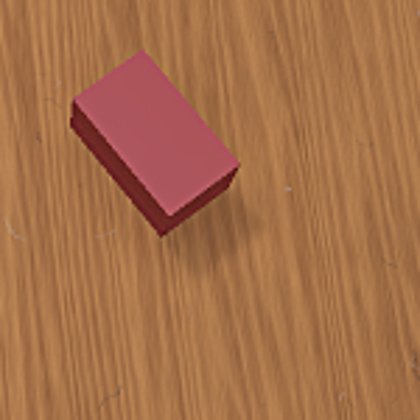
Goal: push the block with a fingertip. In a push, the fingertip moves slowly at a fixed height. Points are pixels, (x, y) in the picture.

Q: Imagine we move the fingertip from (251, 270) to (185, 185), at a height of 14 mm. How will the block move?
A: It slides along with almost no turn.

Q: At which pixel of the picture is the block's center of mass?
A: (152, 144)

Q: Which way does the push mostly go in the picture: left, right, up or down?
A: up
